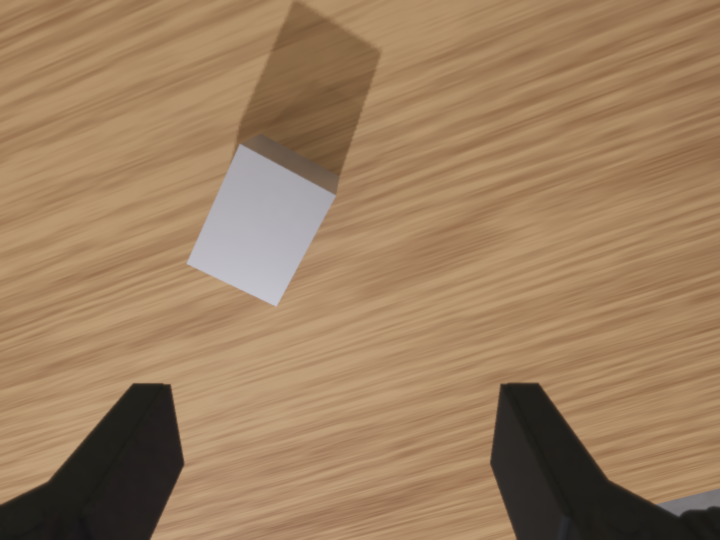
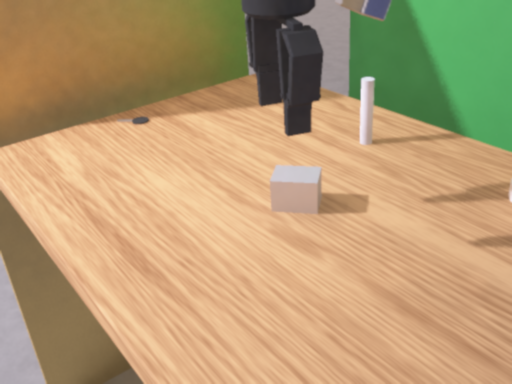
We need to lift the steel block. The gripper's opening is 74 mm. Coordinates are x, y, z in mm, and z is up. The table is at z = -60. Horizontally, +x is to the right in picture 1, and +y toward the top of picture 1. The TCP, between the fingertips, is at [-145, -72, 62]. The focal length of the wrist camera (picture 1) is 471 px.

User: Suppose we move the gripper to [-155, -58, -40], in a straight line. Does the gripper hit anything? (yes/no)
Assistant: yes

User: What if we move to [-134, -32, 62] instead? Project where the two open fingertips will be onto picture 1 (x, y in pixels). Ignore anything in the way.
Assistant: [205, 267] and [568, 266]

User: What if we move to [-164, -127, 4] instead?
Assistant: [201, 438] and [390, 438]

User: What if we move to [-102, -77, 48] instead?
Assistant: [359, 403] and [634, 403]

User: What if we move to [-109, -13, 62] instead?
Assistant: [327, 172] and [714, 173]

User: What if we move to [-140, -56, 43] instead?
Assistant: [214, 325] and [499, 325]

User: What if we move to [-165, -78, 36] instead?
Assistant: [142, 382] and [397, 382]

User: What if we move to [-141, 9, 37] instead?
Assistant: [182, 53] and [516, 54]
